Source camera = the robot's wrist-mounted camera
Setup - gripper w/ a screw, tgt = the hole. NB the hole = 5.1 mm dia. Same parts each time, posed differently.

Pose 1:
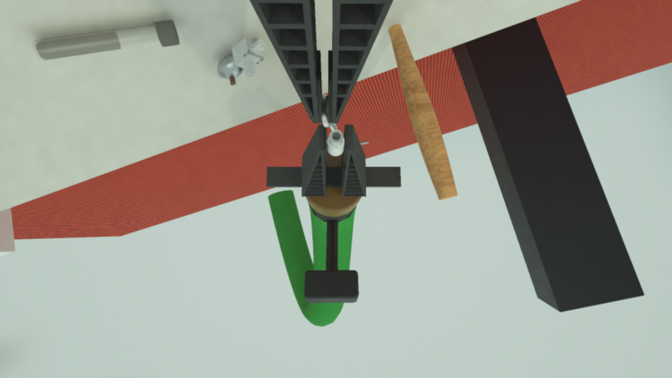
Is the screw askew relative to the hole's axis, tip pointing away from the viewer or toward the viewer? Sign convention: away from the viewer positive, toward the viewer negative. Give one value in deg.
-10

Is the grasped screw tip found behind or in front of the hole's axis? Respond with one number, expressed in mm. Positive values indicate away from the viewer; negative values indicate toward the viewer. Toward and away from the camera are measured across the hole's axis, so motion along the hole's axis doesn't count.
1.5
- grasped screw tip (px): [334, 128]
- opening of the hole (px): [336, 136]

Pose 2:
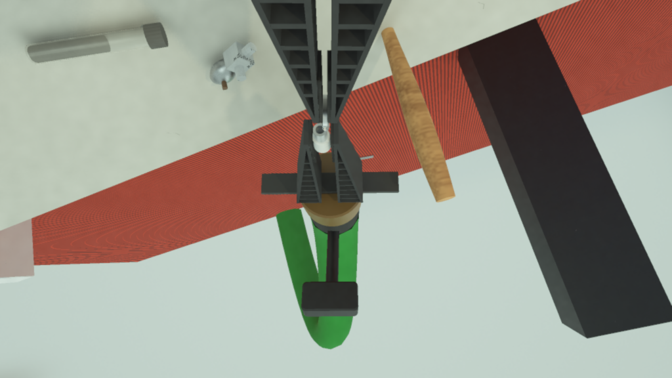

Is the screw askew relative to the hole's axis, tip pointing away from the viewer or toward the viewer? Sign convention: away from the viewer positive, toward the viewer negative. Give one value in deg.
-5

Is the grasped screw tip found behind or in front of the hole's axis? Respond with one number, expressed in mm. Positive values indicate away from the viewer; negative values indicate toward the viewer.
-0.5
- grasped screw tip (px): [325, 128]
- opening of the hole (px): [319, 129]

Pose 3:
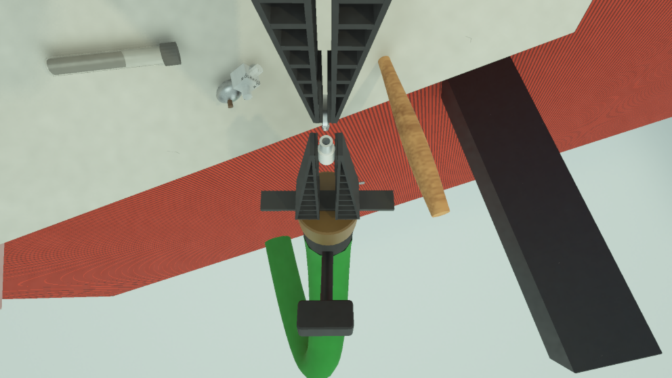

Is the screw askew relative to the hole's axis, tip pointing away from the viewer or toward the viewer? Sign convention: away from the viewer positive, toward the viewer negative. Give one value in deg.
0

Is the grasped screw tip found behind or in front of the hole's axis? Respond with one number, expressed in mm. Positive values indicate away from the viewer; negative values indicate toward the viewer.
0.0
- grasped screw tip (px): [325, 128]
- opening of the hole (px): [326, 141]

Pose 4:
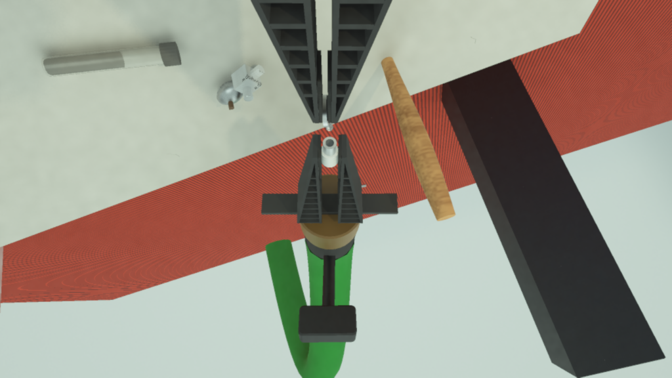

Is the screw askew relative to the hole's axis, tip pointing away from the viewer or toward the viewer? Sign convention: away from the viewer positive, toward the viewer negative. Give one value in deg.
0

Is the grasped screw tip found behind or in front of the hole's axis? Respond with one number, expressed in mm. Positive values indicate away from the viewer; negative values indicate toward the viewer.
3.4
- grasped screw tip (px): [329, 128]
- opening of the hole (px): [329, 142]

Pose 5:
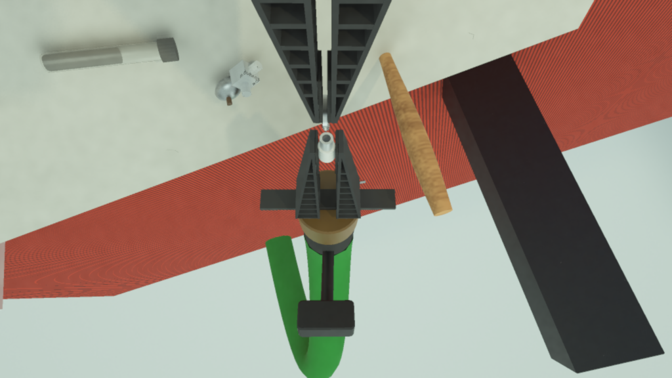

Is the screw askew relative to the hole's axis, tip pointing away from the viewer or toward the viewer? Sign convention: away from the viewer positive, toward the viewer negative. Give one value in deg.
0

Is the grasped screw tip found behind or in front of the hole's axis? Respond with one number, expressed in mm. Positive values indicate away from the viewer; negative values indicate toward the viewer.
0.4
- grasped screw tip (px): [326, 127]
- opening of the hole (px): [326, 138]

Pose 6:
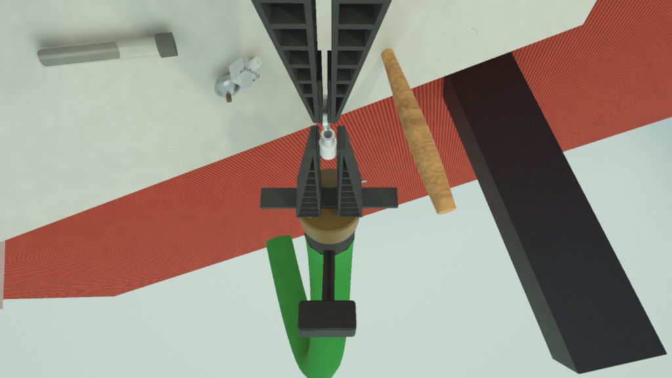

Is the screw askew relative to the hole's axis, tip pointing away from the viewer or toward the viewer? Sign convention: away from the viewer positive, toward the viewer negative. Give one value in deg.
0

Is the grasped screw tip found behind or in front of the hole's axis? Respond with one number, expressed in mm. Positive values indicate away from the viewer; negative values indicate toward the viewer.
0.5
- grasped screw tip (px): [326, 128]
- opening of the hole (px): [328, 134]

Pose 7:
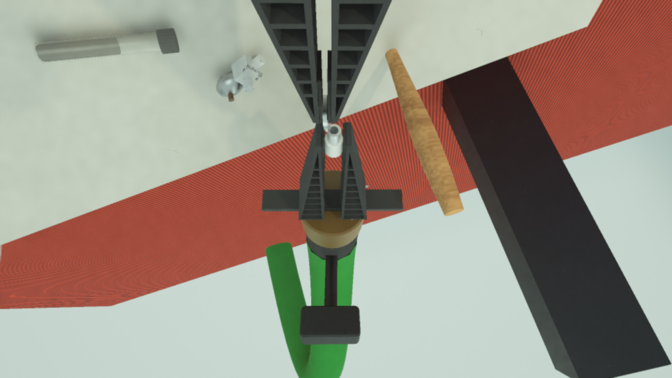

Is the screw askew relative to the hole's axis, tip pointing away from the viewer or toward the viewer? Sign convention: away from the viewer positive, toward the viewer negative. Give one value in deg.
0

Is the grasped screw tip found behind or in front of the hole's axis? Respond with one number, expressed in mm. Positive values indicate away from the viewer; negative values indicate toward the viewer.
0.9
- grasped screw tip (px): [327, 128]
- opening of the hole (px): [334, 130]

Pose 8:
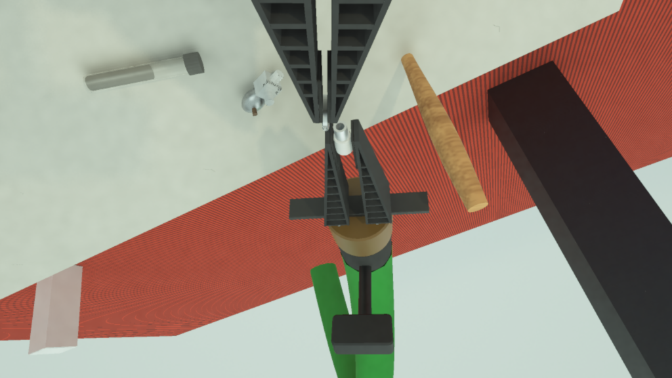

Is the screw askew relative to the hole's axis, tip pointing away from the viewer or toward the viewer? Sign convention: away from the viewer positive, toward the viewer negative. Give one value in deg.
7

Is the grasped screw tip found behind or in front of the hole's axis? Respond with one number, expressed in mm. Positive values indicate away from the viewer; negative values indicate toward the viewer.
-3.2
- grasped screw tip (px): [325, 128]
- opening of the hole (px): [340, 126]
